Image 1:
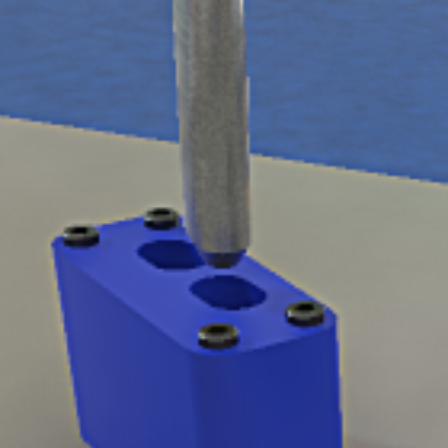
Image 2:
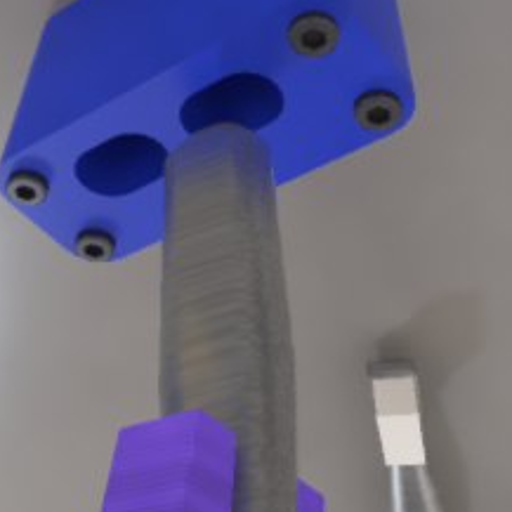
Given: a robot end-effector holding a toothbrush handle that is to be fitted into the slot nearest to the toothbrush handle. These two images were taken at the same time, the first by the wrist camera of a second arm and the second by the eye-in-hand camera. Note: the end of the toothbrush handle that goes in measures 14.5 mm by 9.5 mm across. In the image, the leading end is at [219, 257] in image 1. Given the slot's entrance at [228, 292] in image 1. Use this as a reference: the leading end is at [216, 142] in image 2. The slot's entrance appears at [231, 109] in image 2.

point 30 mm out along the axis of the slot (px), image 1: [212, 106]
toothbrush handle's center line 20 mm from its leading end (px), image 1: [213, 136]
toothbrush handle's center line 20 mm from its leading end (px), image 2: [221, 255]
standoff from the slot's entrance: 5.3 mm
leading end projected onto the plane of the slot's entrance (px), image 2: [217, 115]
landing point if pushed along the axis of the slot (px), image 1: [221, 287]
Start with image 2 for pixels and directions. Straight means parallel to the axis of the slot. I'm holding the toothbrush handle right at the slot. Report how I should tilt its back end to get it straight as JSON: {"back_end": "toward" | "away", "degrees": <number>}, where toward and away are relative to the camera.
{"back_end": "away", "degrees": 3}
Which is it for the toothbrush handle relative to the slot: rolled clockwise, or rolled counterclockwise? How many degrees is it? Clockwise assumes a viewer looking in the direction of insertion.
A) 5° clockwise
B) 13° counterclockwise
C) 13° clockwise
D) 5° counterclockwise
C
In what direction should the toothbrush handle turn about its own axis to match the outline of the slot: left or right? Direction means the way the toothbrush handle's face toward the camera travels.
left
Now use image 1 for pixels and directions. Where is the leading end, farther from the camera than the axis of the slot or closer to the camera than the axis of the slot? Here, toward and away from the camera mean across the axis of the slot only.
farther
